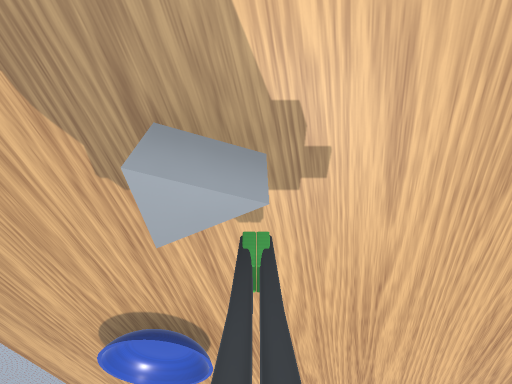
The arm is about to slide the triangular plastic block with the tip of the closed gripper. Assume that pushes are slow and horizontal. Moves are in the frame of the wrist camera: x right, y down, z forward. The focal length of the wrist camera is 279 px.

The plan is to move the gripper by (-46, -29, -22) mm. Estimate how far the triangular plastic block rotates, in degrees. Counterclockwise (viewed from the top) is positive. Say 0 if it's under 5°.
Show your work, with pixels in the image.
The push goes from (256, 244) to (144, 185).
In the image, it goes mostly left.
The center of mass is at (191, 181).
The push's line passes below the center of mass.
Pushing left, below the center of mass, turns it clockwise.
Answer: -41
